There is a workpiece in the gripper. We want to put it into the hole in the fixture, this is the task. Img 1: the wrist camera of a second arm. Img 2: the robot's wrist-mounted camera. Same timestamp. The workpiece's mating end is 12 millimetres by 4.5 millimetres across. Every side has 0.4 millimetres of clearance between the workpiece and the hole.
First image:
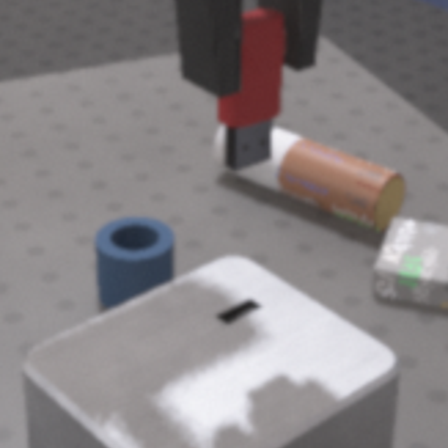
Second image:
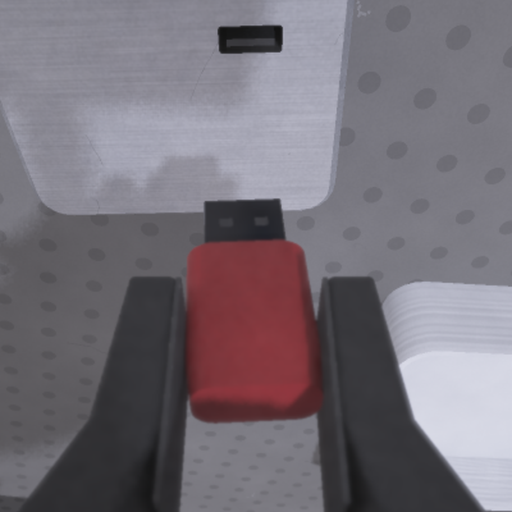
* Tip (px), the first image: (247,163)
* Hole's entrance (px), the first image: (238,311)
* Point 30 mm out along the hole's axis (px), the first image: (240,214)
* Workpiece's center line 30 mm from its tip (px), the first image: (251,47)
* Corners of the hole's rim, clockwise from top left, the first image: (214,316), (250,297), (263,306), (227,325)
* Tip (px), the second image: (242,210)
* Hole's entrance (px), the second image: (250,39)
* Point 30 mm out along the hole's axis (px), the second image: (250,127)
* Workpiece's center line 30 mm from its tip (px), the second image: (253,356)
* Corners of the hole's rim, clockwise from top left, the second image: (217,26), (282,24), (282,52), (219,54)
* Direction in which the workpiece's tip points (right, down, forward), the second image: [-0.05, -0.79, 0.61]
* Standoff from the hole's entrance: 47 mm
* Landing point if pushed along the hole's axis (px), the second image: (244,58)
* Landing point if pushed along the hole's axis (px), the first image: (244,319)
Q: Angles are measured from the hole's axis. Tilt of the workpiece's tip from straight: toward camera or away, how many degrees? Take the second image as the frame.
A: Away, 3°
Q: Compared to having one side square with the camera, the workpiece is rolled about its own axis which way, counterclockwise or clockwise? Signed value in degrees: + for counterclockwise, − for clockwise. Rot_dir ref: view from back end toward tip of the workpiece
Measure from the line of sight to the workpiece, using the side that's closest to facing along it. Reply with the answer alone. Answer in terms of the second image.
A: -3
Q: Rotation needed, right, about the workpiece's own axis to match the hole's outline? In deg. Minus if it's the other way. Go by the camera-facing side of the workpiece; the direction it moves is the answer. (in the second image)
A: -2
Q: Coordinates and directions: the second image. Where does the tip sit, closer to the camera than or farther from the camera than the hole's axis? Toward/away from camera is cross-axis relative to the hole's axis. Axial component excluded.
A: Farther
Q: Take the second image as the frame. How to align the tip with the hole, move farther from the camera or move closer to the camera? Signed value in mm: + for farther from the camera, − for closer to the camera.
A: -4
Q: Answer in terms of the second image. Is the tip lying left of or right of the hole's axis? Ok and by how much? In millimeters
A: Left, 1 mm
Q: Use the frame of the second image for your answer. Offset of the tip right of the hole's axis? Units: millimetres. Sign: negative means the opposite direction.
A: -1
